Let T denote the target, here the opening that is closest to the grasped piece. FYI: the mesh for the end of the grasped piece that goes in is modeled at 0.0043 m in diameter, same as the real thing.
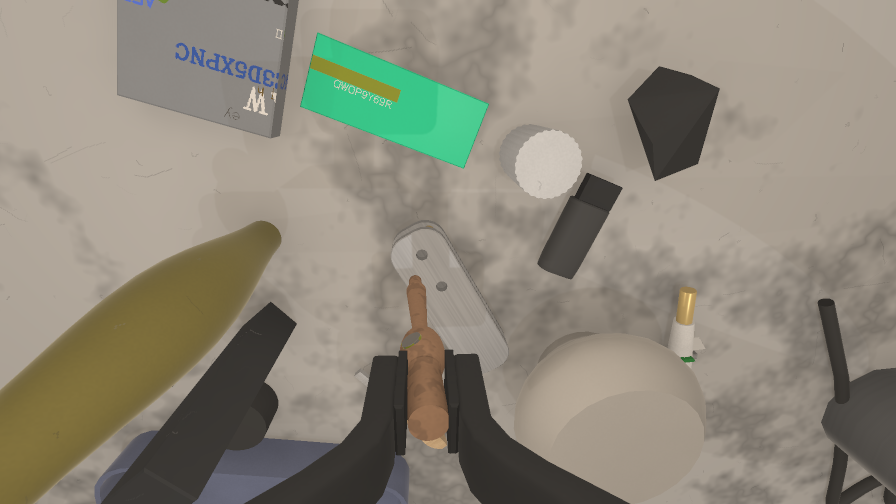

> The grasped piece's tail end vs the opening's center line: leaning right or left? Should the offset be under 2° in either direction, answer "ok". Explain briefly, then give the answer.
Leading end at [415, 280]
50 mm back along its center line: [422, 356]
If it were straight, that would be at [410, 375]
The difference has a component of 11.5 px right
At about 4.41 px/mm, that's 11.5 / 4.41 = 2.6 mm
Its tail end leans asin(2.6 / 50) = 3° that way, so its leading end points left
=> Right
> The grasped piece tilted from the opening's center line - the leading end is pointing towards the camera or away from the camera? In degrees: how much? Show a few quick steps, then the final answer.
If it were straight, the grasped piece would be seen about 26° from end-on
It's seen about 20° from end-on
Its tail end leans 26 - 20 = 6° towards the camera, so its leading end points away from the camera
=> Away, 6°
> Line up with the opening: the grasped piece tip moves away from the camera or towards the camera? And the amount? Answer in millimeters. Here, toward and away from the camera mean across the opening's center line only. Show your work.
Leading end at [415, 280], opening at [421, 255]
Gap along the axis ≈ 31.1 mm
Pushed straight in, it lands at [416, 248]
Its miss has a component of 6.1 px towards the camera
Scale that way ≈ 2.19 px/mm
Offset = 6.1 / 2.19 = 2.8 mm
=> Away, 2.8 mm
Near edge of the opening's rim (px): [422, 249]
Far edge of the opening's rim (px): [421, 260]
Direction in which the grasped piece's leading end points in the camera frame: [-0.11, -0.27, 0.96]
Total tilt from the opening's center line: 7°
